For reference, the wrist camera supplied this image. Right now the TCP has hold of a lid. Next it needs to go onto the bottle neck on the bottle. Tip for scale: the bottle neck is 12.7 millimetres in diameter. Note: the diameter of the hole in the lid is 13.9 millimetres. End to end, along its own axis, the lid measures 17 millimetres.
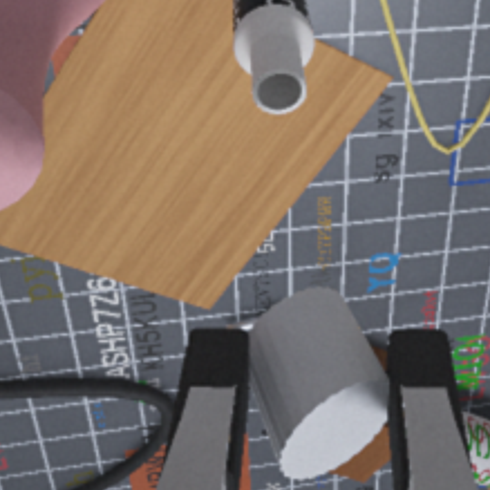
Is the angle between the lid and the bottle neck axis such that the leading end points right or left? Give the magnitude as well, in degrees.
19 degrees left
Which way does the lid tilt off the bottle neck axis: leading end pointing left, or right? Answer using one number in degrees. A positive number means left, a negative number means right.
19
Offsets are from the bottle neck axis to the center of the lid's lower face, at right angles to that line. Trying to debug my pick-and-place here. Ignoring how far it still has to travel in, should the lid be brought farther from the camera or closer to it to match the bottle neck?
Closer
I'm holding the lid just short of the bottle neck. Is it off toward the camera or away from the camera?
It's off away from the camera.
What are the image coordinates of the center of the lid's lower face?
[294, 331]
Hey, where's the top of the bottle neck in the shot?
[279, 92]
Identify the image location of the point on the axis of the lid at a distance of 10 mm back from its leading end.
[320, 387]
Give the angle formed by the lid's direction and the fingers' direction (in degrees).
26
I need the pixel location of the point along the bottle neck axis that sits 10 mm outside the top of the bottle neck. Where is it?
[283, 120]
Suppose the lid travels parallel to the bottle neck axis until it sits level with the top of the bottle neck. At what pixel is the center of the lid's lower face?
[275, 138]
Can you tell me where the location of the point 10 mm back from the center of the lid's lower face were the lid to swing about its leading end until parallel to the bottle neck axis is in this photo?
[300, 392]
